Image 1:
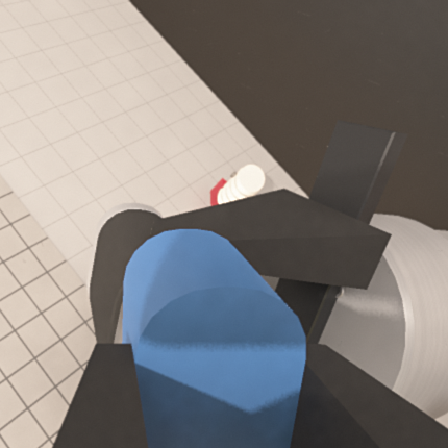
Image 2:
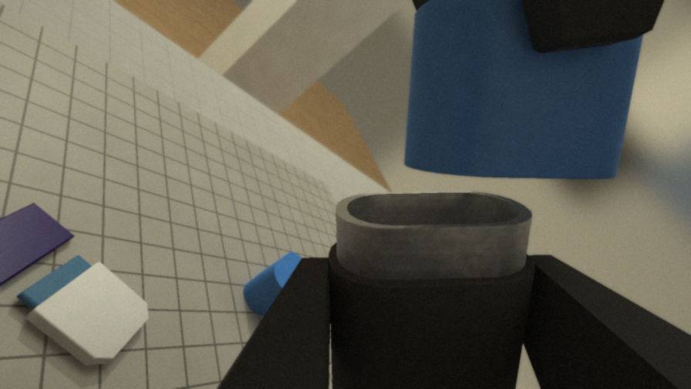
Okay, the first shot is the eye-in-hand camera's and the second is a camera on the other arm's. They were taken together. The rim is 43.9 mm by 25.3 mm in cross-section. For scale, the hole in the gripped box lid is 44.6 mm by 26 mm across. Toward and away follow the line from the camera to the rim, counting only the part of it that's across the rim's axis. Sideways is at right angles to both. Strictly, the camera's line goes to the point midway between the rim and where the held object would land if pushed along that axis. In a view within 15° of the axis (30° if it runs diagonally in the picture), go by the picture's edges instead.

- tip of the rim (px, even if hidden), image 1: x=166, y=363
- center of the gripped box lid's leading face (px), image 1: x=181, y=322
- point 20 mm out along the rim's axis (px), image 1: x=185, y=415
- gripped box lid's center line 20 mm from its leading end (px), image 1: x=198, y=369
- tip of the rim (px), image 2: x=429, y=206
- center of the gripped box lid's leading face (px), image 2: x=504, y=169
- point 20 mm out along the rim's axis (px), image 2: x=435, y=119
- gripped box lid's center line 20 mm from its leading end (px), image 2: x=515, y=80
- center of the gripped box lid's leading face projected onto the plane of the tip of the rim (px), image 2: x=500, y=202
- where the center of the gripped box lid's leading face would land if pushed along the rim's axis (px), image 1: x=173, y=306
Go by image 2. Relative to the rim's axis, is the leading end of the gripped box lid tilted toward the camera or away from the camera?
toward
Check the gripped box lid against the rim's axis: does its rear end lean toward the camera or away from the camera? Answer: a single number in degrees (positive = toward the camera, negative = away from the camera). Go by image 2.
-6.4
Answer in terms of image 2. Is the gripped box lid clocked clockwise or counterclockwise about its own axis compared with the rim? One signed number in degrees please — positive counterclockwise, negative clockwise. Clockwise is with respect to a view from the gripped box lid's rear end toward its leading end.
8.7
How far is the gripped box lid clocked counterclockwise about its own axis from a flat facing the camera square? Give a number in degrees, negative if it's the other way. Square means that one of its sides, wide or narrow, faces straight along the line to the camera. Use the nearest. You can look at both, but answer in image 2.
35.9
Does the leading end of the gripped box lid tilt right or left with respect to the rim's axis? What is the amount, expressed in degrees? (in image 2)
0.9 degrees left
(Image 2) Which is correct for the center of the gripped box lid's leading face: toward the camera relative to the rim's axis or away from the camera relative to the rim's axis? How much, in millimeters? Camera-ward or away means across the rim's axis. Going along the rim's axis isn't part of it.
8.5 mm away
